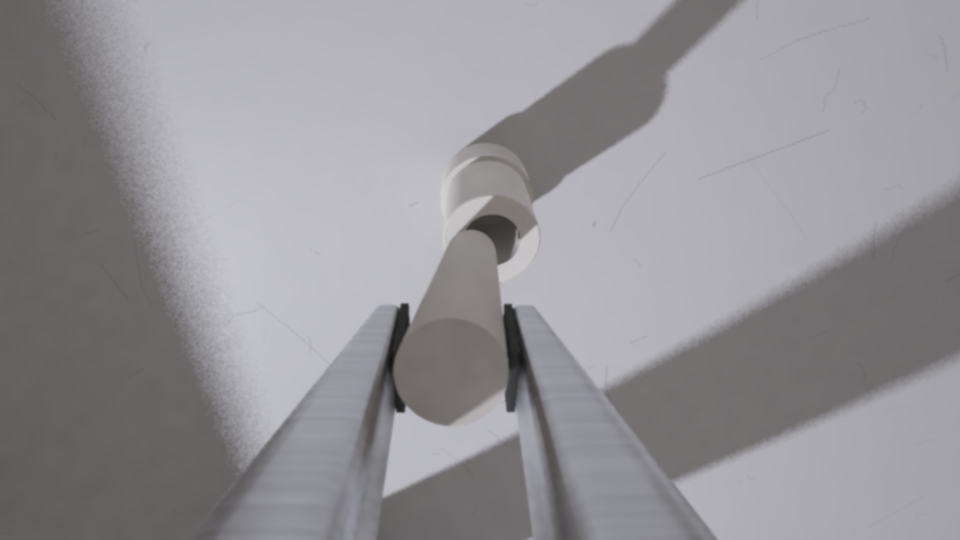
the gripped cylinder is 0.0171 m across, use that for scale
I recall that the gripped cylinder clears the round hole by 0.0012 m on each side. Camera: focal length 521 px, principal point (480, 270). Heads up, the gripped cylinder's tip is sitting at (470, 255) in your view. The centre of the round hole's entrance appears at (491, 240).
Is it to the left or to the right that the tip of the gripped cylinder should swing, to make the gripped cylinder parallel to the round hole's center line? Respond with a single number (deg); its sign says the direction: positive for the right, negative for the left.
-1.3
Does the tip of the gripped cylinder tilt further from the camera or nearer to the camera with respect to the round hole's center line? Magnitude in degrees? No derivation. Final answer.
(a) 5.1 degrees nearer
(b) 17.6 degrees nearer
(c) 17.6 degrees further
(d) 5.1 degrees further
c
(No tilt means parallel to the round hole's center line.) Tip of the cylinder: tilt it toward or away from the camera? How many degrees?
Toward, 17.6°
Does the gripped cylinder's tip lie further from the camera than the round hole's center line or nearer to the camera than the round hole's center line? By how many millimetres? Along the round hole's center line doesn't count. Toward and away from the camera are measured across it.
3.4 mm further
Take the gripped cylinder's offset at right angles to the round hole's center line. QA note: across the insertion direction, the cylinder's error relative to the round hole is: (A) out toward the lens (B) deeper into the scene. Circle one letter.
B
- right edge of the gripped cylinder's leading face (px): (496, 253)
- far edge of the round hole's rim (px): (493, 265)
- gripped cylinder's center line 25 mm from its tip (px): (468, 270)
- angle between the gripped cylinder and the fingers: 17.7 degrees
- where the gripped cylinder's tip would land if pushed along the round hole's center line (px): (470, 251)
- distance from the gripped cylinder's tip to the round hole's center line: 8.2 mm
